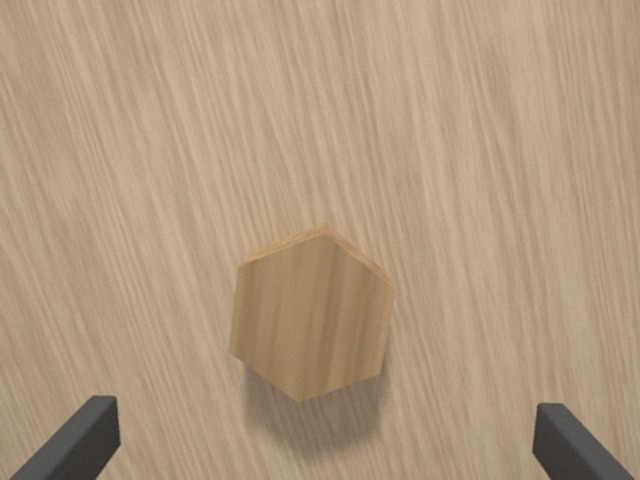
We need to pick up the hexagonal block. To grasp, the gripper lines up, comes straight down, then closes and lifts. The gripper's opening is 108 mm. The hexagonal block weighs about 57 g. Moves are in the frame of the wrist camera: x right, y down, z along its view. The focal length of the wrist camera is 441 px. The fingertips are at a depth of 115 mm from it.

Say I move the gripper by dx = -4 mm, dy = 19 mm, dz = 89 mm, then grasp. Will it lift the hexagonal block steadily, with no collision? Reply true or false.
false
